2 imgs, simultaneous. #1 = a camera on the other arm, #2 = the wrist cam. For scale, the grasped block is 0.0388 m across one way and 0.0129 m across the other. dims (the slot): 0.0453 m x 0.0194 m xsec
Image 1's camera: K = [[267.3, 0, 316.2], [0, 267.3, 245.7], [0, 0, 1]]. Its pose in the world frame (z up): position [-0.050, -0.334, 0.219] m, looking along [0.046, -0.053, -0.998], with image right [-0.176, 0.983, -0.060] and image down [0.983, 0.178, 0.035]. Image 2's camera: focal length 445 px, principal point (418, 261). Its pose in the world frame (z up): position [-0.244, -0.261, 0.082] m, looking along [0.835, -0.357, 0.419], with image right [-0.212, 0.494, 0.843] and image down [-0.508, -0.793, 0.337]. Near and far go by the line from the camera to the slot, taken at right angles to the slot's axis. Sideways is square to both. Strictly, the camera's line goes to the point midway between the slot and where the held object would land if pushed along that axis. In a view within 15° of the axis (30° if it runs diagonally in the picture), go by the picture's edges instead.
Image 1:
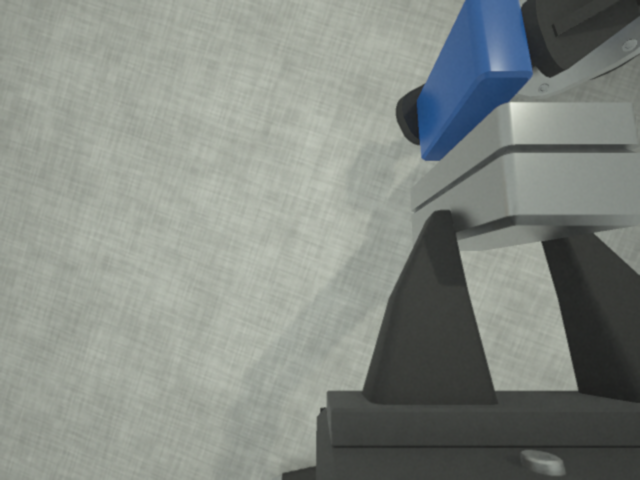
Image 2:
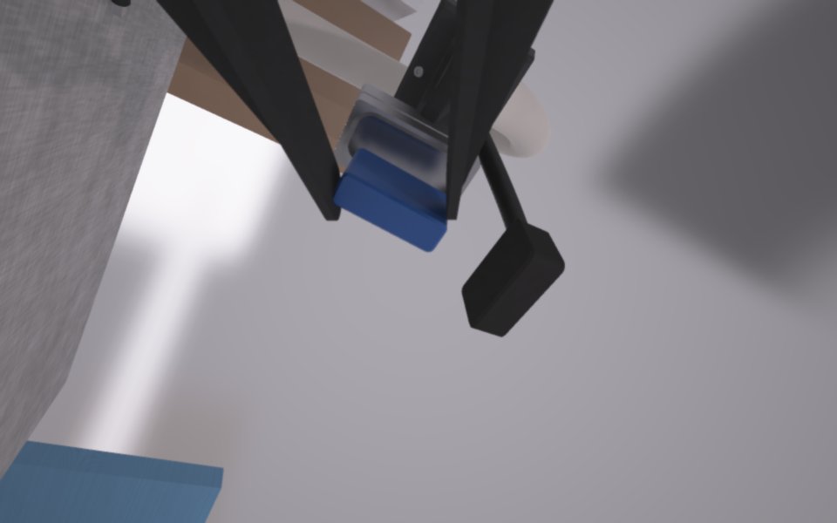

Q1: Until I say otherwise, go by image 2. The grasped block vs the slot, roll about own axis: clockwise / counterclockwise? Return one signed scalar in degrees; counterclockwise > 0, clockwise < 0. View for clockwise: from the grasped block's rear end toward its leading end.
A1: -1
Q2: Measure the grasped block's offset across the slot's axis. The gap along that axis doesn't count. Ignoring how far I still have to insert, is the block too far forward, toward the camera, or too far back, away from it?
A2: It's too far back.
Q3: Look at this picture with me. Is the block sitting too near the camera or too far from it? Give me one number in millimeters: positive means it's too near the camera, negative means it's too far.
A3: -5.1 mm
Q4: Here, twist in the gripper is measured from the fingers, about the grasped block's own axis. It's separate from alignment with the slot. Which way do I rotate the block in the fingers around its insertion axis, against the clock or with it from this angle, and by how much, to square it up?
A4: Against the clock, 30°
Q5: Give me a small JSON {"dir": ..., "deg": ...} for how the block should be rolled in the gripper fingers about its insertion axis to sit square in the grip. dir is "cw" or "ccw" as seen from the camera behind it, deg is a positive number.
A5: {"dir": "ccw", "deg": 30}
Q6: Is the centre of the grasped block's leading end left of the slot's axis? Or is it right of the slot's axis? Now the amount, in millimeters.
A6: Left, 1.9 mm
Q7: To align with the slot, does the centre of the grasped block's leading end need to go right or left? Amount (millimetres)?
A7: Right, 1.9 mm
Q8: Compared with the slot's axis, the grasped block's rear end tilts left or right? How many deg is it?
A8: Left, 5 degrees
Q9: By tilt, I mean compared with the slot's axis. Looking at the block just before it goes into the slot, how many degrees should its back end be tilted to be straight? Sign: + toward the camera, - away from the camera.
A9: -2°
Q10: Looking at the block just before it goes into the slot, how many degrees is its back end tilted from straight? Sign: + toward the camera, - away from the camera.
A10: +2°
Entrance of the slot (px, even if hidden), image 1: (485, 161)
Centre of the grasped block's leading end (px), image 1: (464, 128)
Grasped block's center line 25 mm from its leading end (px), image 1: (456, 58)
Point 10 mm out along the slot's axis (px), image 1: (483, 129)
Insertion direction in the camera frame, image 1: [0.00, 0.99, -0.12]
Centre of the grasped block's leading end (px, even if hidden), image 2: (398, 184)
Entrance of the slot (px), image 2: (406, 161)
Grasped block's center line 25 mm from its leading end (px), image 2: (389, 215)
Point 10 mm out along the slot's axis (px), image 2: (405, 172)
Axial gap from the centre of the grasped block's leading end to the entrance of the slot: 10.0 mm
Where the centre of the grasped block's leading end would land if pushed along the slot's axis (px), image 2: (400, 173)
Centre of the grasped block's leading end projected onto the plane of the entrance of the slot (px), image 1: (467, 161)
